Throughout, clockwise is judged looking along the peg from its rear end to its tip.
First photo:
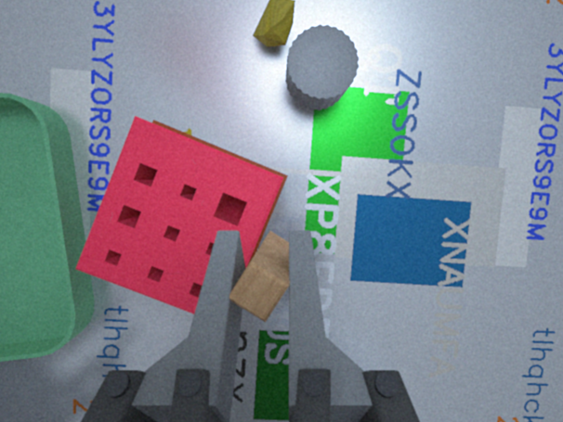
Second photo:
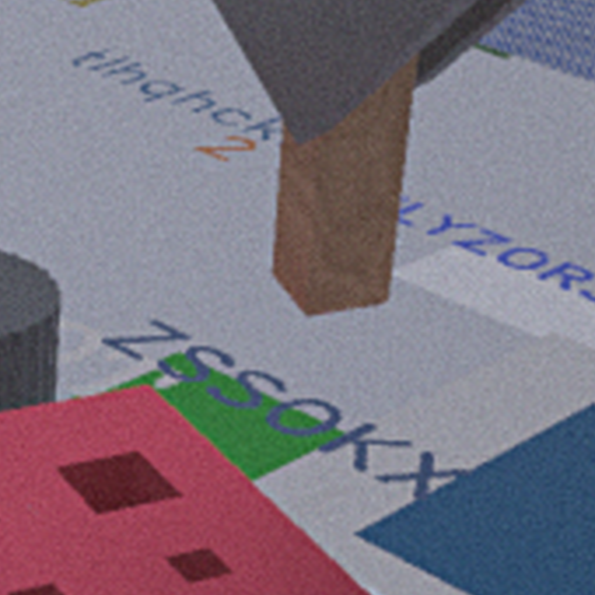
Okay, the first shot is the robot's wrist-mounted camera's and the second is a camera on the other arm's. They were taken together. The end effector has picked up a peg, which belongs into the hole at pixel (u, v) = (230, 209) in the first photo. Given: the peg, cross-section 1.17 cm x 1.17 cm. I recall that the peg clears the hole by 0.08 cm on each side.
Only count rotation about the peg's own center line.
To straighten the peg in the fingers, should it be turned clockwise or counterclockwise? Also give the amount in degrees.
32 degrees counterclockwise
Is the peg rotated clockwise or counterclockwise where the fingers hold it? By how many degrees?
32 degrees clockwise
